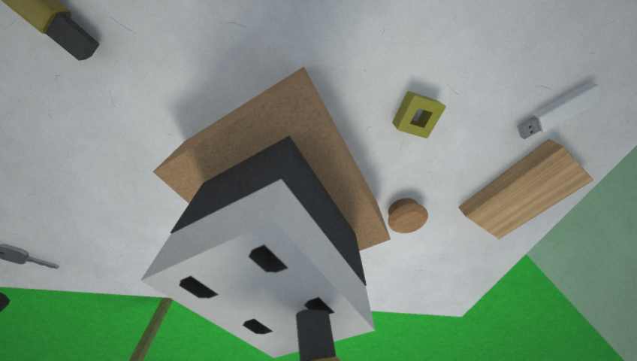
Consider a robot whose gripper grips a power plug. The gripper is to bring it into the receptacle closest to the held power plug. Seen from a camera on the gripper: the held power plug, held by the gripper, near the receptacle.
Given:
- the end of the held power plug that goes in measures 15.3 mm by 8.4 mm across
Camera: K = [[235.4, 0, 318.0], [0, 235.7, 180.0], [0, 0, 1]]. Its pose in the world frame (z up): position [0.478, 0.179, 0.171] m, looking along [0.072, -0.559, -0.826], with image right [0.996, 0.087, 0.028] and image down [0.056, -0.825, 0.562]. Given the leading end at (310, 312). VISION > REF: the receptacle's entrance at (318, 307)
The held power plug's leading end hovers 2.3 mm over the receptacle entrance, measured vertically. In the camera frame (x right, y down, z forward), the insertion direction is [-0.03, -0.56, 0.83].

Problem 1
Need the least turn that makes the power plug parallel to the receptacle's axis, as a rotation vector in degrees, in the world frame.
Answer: [-14, -9, 0]
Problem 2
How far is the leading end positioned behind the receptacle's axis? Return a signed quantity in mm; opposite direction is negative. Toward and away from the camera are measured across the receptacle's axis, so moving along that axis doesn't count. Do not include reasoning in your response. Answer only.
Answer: -0.5
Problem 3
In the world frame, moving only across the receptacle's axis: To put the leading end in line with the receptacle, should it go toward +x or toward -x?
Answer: +x
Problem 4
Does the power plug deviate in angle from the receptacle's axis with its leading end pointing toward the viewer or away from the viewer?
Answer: Toward
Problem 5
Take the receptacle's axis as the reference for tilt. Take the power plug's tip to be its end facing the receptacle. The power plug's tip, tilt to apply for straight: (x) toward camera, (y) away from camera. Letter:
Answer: y
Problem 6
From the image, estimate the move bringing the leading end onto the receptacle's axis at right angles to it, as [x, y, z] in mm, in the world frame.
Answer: [3.7, -0.2, 0.0]
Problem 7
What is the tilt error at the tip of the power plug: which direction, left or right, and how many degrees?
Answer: Left, 8°
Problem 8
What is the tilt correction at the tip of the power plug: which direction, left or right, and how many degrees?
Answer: Right, 8°
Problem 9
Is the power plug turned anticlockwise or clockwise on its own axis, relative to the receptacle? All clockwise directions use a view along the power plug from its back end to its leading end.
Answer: Anticlockwise
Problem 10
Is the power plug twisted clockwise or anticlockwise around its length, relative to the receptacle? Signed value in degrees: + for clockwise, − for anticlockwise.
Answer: -18
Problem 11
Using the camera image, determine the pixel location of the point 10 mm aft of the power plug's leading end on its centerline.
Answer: (313, 338)
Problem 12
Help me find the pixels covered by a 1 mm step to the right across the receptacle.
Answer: 2.1
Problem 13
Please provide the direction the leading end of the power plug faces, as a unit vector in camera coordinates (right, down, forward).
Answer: [-0.16, -0.75, 0.64]
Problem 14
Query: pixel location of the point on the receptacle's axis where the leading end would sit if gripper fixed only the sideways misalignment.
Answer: (318, 312)
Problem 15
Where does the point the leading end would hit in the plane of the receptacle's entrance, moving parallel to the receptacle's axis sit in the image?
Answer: (310, 307)
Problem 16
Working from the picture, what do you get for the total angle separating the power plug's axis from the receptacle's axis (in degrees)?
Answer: 17
